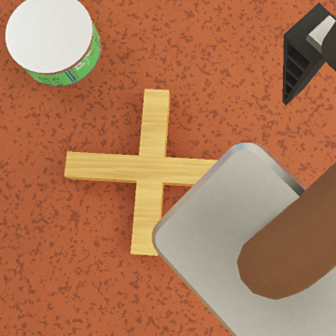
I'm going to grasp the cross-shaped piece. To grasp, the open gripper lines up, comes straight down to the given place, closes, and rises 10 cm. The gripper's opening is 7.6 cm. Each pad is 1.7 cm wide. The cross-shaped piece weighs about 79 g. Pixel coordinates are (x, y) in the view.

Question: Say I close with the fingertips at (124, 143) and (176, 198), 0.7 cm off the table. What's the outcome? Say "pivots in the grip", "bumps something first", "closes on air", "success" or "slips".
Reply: success
